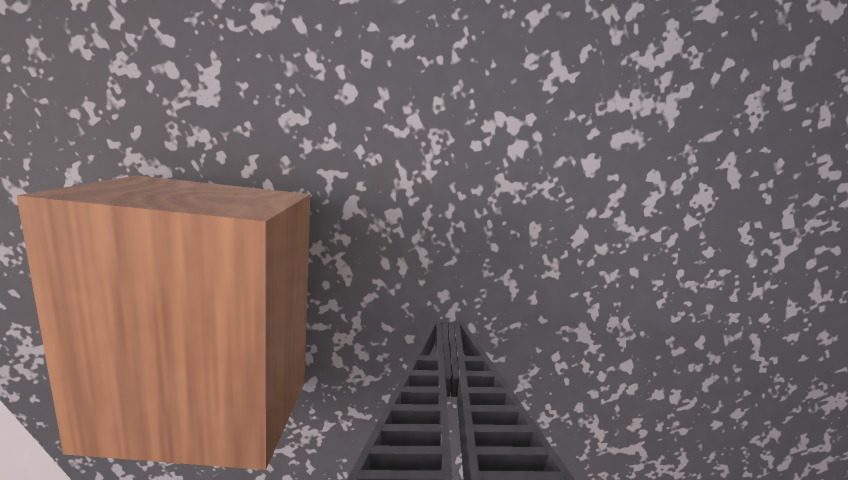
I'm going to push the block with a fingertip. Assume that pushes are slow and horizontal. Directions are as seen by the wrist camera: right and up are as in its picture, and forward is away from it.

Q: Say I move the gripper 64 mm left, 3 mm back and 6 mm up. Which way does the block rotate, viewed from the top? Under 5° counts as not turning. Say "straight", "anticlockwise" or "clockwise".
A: straight
